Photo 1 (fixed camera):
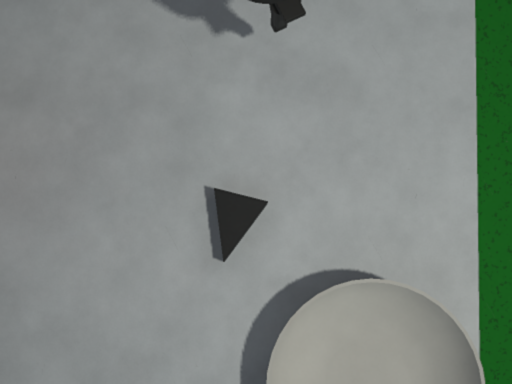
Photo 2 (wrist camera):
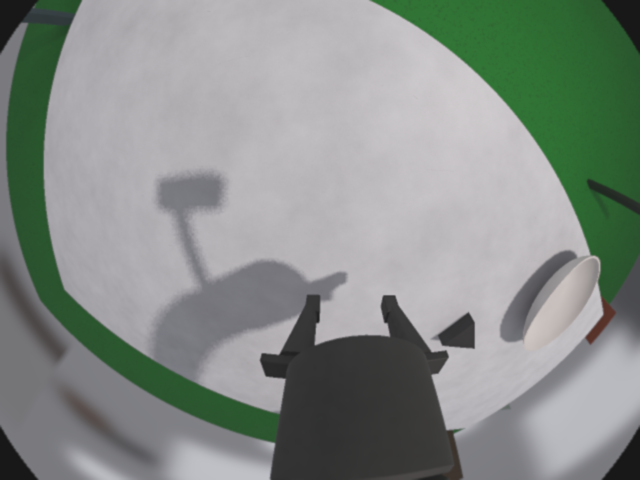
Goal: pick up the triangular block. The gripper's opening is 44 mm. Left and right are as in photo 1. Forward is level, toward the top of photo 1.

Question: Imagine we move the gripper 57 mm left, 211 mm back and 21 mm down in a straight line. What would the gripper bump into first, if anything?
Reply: Nothing
